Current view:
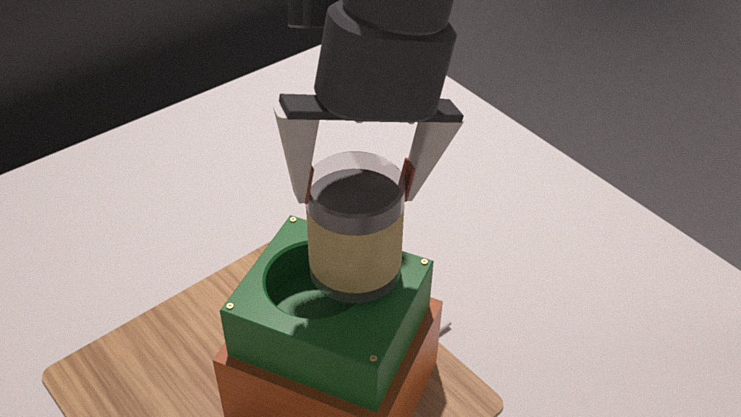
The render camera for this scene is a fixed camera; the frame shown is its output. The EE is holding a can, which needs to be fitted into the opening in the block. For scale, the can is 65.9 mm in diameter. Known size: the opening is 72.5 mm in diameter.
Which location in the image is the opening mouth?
(315, 277)

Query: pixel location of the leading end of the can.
(355, 269)

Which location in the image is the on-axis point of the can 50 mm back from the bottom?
(355, 220)

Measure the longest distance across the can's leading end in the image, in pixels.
85 px

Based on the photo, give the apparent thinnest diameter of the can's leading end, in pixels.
63 px

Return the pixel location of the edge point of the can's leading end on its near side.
(357, 302)

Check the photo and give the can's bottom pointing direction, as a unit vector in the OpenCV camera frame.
[-0.01, 0.73, 0.68]

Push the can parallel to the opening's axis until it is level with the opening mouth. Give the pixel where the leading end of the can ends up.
(355, 271)

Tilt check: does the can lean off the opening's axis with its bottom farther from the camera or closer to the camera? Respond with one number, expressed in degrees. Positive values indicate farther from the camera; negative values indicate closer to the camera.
0

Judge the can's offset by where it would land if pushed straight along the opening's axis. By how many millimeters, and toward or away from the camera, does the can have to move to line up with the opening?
4.4 mm toward the camera.

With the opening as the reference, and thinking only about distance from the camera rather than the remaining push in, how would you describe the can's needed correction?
Closer to the camera

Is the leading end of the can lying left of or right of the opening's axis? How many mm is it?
Right, 29.1 mm

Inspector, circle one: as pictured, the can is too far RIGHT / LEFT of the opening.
Right
